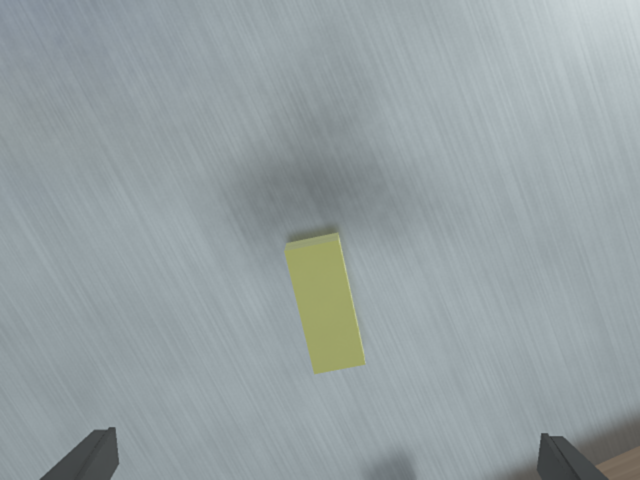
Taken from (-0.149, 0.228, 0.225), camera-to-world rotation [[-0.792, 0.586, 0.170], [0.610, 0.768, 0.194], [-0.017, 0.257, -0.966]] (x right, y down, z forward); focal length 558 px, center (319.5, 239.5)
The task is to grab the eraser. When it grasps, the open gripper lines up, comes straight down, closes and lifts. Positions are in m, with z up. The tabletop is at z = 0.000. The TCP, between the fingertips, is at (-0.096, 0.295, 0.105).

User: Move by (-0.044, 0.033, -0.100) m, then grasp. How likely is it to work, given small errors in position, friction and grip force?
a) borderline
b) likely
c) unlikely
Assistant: c
